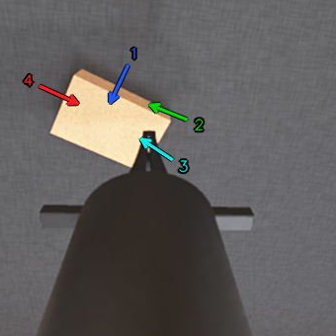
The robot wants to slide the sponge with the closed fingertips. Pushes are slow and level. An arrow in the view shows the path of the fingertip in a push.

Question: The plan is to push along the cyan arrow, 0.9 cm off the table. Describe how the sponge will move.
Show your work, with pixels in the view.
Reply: The push goes from [171, 159] to [141, 139].
In the view, it goes mostly left.
The center of mass is at [112, 121].
The push's line passes through the center of mass.
Pushing left, through the center of mass, slides it with almost no turn.
Answer: It slides along with almost no turn.
